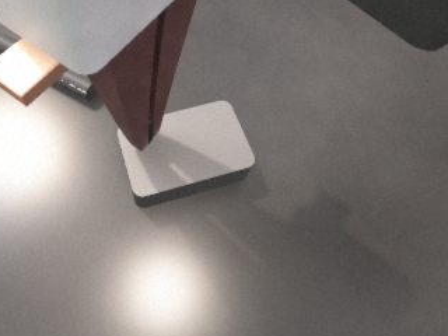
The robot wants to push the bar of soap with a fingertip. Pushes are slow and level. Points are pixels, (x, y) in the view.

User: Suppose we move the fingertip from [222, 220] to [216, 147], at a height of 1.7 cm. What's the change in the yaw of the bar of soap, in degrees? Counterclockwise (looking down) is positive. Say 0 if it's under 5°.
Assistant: 31
